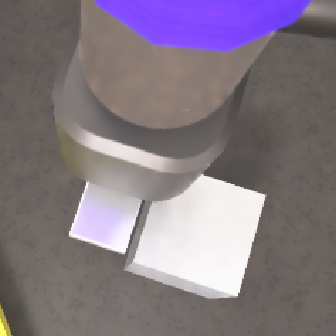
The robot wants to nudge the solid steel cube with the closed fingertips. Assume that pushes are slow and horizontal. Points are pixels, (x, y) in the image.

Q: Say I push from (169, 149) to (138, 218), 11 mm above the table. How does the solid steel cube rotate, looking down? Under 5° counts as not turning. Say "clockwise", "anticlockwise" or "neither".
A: anticlockwise
